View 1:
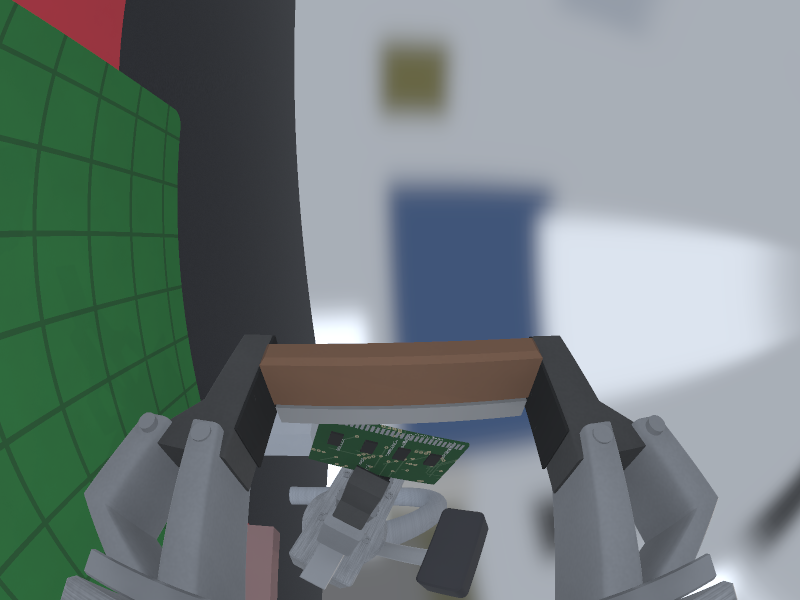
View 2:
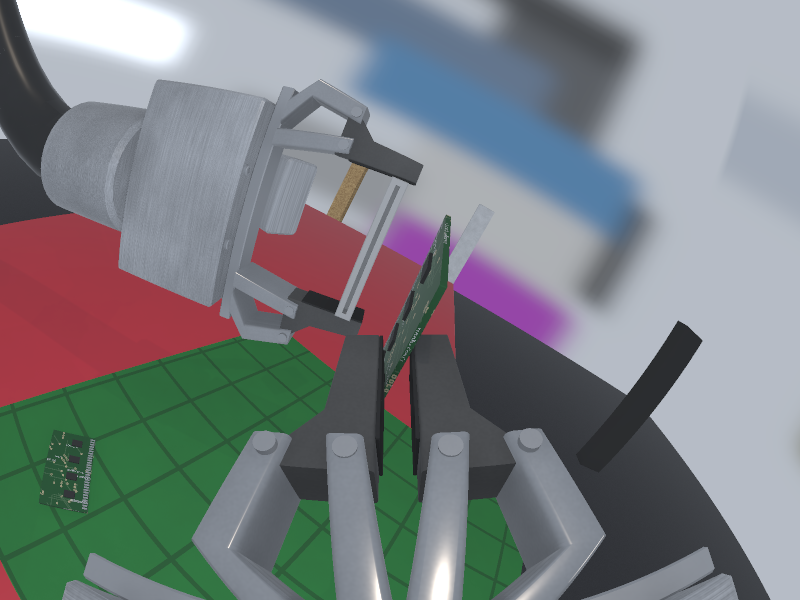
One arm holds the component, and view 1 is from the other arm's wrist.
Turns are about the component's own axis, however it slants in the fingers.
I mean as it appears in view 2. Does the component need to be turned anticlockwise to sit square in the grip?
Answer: yes

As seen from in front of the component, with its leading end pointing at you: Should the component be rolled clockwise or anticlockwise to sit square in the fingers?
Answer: clockwise
